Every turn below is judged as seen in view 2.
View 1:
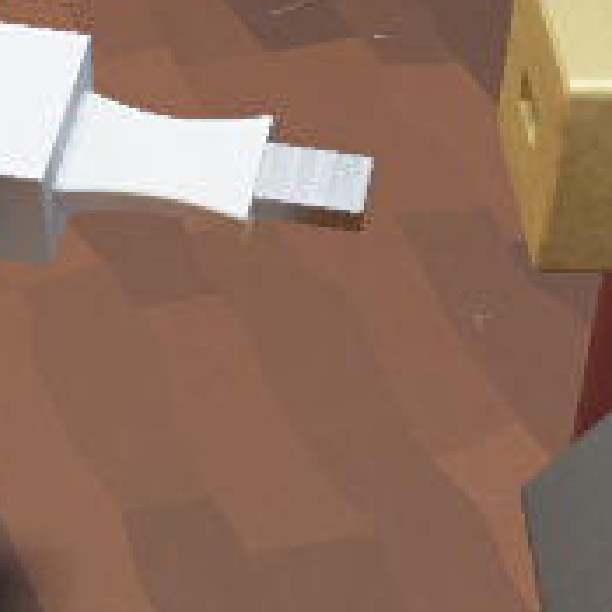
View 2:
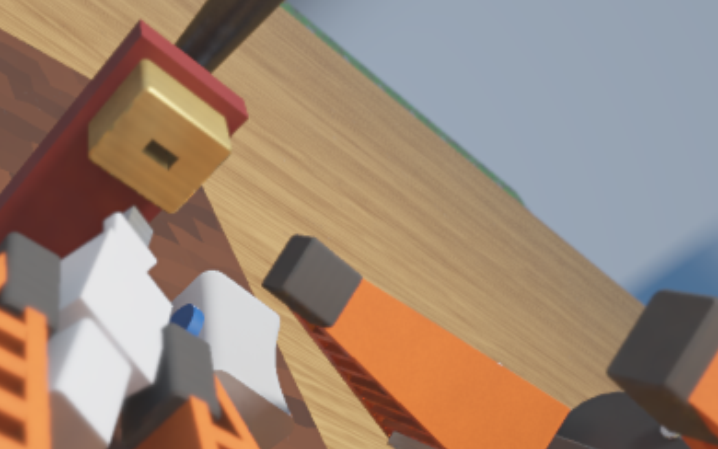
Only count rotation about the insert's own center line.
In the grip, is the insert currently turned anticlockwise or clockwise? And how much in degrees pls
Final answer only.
Clockwise, 15.2°
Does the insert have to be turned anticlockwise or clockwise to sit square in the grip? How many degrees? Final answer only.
Anticlockwise, 15.2°
